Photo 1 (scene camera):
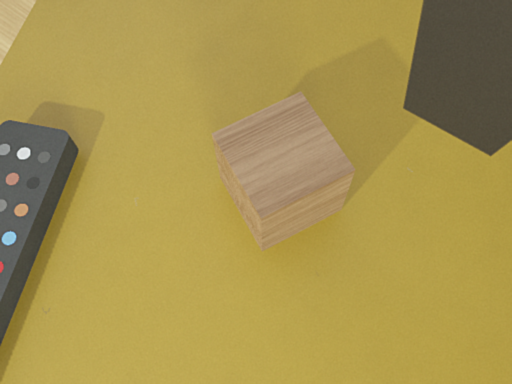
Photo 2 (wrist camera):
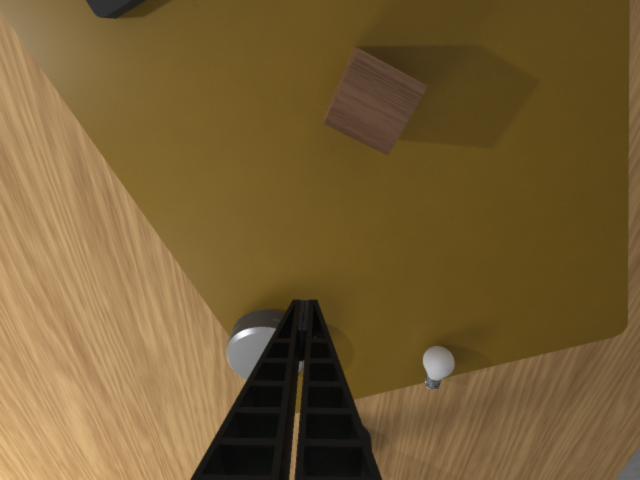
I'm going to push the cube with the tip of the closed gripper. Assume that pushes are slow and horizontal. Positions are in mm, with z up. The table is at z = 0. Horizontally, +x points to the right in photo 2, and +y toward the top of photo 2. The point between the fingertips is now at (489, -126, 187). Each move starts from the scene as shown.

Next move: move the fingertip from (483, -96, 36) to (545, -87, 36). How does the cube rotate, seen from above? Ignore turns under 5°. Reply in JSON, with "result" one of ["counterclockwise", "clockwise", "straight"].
{"result": "counterclockwise"}

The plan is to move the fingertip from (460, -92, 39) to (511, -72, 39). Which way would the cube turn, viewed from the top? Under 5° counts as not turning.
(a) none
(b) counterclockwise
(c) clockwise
a
